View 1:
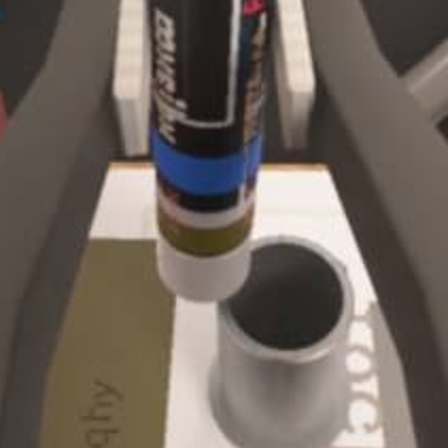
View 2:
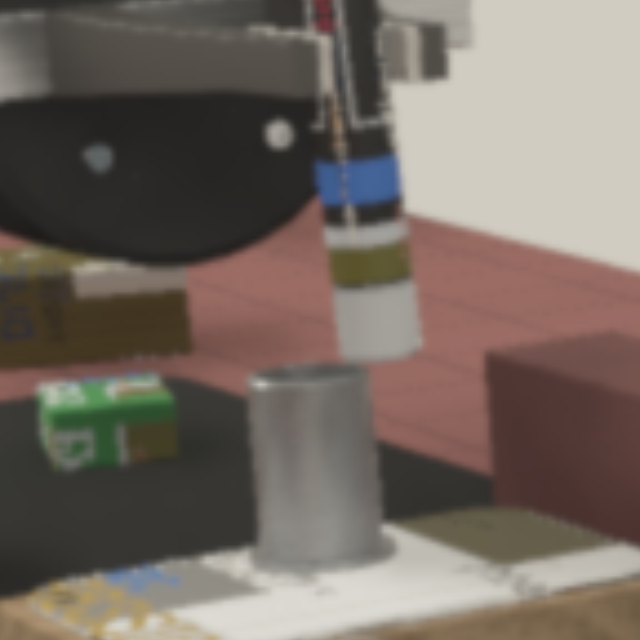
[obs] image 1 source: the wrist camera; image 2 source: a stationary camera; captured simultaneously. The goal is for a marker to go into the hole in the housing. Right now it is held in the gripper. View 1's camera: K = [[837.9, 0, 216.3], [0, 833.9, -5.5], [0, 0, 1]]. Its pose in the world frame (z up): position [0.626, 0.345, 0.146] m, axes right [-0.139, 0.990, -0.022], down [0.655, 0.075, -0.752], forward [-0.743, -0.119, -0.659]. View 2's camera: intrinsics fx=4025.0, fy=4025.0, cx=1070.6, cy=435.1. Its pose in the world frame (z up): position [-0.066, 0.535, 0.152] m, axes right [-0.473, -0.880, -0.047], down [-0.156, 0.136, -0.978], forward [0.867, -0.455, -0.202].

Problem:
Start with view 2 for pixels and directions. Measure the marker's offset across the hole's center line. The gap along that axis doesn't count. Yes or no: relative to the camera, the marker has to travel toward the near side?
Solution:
Yes
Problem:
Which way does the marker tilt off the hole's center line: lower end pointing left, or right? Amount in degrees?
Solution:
right, 2 degrees
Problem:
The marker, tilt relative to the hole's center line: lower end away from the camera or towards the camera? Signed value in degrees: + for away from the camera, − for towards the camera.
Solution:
1
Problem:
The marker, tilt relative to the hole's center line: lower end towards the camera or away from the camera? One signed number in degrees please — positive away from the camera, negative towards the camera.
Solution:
1
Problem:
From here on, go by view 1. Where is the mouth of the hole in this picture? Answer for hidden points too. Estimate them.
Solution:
(285, 293)
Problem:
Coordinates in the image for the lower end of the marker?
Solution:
(203, 264)
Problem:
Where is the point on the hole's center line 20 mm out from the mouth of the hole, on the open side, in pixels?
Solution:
(290, 213)
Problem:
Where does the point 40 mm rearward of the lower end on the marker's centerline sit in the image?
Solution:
(209, 75)
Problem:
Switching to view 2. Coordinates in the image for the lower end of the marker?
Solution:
(382, 354)
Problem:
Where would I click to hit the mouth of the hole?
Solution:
(308, 372)
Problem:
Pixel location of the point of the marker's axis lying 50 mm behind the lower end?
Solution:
(343, 52)
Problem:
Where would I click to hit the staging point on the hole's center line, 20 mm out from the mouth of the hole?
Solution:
(297, 251)
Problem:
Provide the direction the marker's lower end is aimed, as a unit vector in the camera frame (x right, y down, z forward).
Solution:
[0.08, 0.97, 0.23]
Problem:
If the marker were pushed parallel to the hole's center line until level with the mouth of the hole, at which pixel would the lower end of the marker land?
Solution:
(382, 365)
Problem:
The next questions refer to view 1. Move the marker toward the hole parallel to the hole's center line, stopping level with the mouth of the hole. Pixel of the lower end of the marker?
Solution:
(204, 270)
